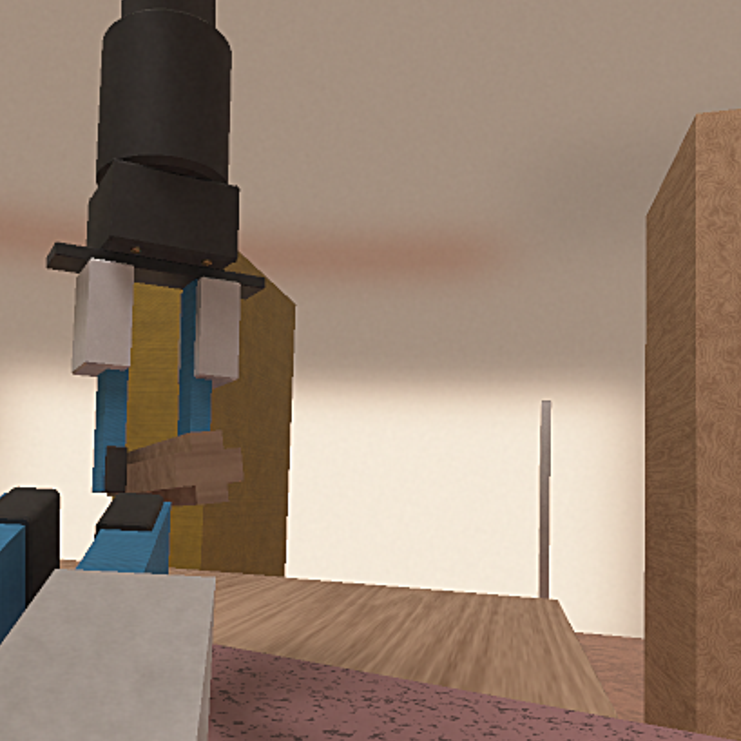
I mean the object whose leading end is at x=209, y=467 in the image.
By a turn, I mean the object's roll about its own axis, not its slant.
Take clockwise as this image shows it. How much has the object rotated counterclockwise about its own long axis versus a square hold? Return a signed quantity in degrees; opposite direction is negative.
7.6
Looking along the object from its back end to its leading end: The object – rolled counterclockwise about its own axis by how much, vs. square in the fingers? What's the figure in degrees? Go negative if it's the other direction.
-7.6
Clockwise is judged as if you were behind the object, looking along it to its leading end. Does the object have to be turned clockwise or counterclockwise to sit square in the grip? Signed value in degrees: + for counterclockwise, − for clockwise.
7.6
